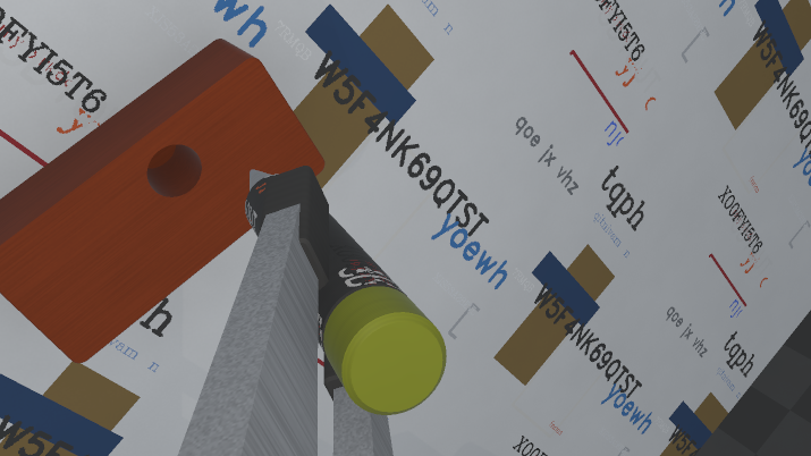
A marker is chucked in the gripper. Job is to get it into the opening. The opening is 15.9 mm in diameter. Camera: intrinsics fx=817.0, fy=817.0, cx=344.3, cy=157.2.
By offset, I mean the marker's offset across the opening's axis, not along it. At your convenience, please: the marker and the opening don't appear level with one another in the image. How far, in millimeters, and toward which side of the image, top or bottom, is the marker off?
Toward the top, 3.3 mm
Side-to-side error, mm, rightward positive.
16.4 mm
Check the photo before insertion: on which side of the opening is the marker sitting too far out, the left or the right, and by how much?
The right, 16.4 mm
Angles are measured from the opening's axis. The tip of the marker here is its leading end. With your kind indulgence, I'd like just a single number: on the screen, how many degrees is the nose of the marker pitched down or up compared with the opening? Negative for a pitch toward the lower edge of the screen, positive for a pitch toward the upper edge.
-8°
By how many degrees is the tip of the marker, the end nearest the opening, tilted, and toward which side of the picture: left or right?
12° to the right
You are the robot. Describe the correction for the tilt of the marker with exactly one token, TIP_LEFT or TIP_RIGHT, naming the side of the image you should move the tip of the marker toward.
TIP_LEFT
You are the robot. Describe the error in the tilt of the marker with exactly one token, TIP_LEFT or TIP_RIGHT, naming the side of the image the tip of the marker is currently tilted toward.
TIP_RIGHT
